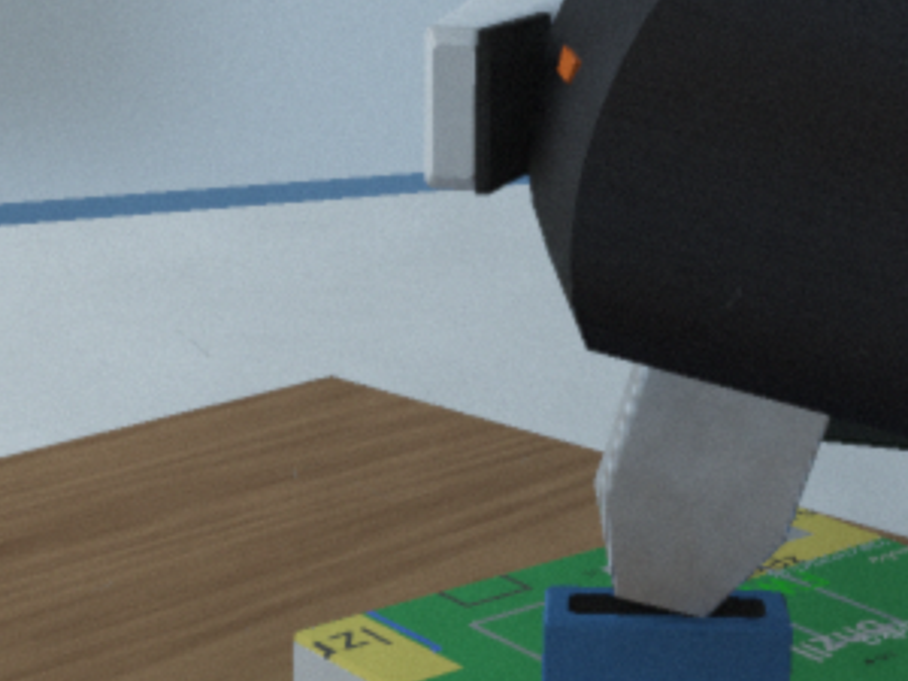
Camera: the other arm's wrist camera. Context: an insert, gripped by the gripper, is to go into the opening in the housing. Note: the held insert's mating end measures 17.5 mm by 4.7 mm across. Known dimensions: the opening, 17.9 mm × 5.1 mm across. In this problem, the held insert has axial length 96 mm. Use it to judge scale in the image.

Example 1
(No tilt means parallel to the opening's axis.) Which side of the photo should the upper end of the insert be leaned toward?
The left.
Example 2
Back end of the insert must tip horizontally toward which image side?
Left
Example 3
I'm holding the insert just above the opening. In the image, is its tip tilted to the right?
No
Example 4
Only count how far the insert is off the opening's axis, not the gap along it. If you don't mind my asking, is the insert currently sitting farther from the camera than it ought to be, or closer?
closer
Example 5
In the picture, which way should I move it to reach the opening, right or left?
right
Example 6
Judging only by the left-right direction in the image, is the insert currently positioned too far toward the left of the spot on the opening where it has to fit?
Yes
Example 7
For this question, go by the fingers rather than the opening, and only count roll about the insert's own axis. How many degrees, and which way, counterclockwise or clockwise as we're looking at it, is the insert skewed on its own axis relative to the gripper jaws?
23 degrees counterclockwise
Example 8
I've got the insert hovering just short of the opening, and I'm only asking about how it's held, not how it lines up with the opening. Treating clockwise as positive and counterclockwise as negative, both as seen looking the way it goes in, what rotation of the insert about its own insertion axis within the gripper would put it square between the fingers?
23°
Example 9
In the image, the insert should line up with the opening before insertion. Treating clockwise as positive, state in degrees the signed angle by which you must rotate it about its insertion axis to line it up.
+7°
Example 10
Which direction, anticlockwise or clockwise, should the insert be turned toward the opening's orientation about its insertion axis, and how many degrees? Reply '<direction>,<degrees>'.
clockwise,7
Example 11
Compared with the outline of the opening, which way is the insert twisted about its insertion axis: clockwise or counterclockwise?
It's twisted counterclockwise.
